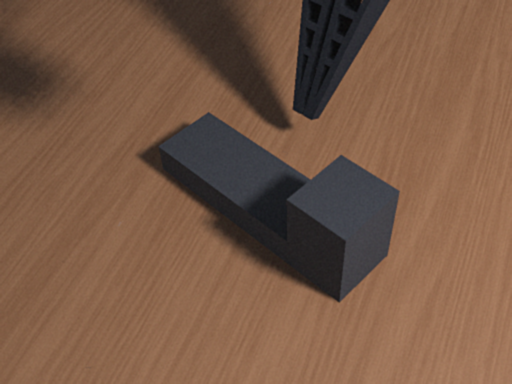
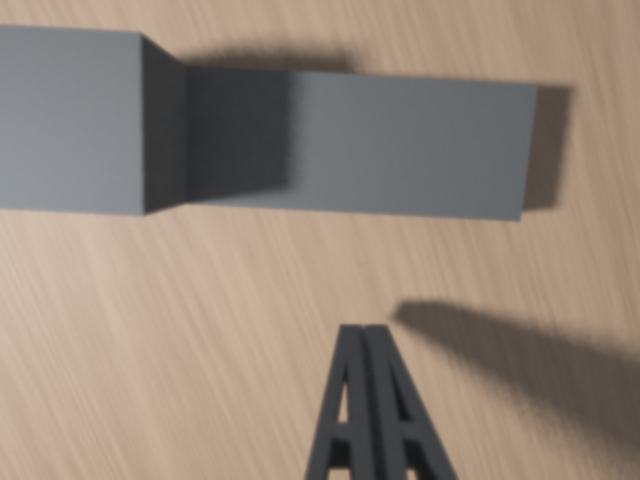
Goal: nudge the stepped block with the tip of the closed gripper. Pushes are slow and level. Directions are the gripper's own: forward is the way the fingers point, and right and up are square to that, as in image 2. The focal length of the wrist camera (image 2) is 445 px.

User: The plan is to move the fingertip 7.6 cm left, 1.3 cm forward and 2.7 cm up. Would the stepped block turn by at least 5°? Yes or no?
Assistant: No

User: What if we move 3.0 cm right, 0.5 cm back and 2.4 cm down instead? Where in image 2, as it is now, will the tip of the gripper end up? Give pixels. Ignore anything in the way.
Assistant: [476, 413]

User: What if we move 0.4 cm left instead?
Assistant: [344, 332]
